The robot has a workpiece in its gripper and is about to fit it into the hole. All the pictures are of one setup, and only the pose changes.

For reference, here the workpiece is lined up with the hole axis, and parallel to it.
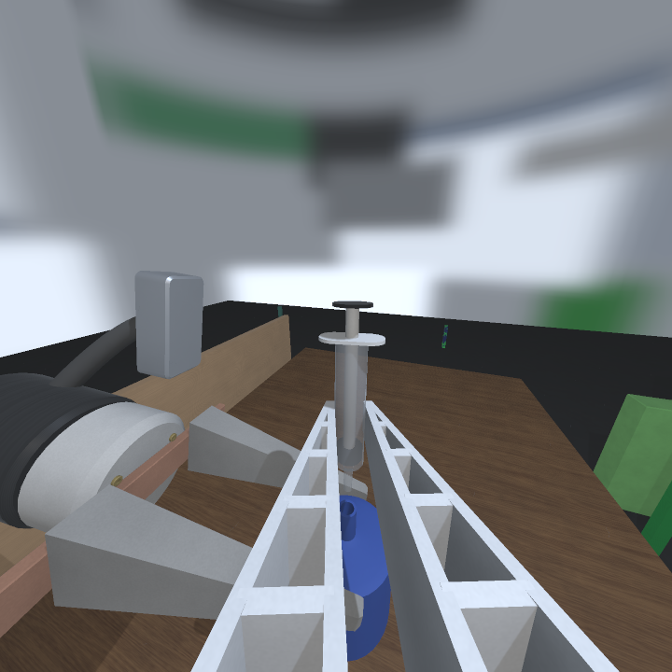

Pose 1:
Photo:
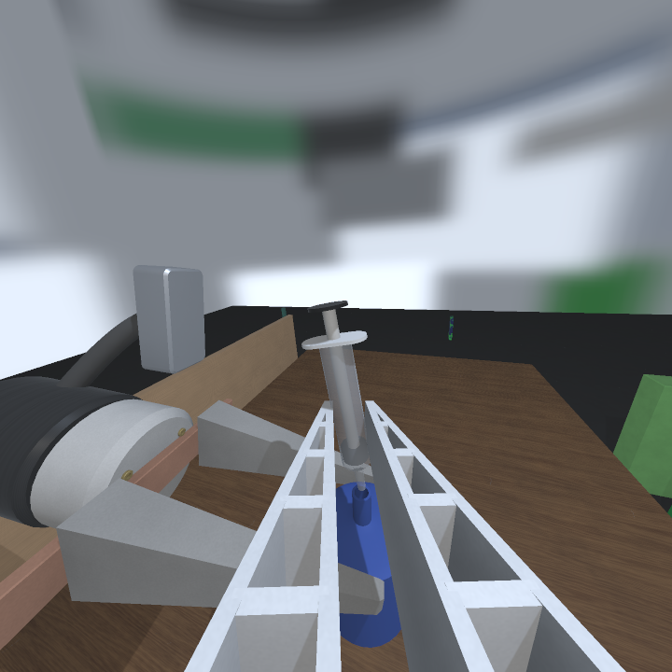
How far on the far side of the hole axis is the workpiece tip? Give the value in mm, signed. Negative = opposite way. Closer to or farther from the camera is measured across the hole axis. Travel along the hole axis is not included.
1.3

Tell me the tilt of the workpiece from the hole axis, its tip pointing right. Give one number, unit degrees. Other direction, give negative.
7

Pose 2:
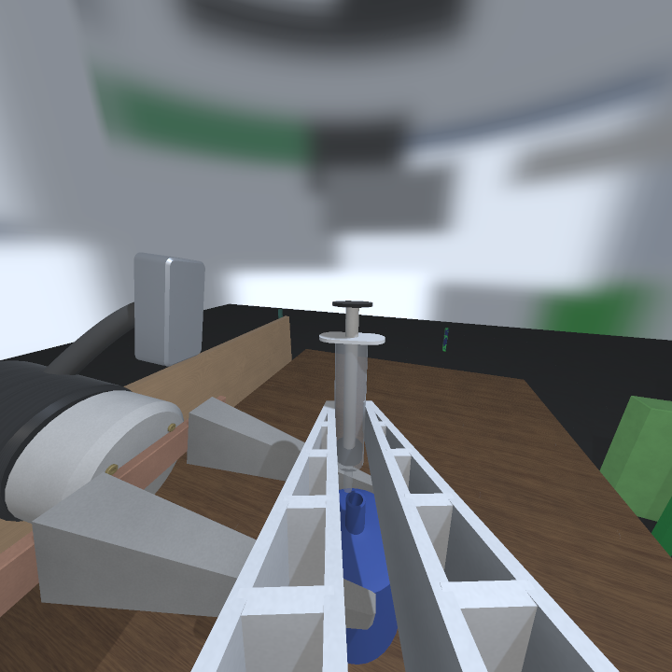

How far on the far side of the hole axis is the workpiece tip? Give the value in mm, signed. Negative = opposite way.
3.9

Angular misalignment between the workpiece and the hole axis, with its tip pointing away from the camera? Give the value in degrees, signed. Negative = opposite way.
0

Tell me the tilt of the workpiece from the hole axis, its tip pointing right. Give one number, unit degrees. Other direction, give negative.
0
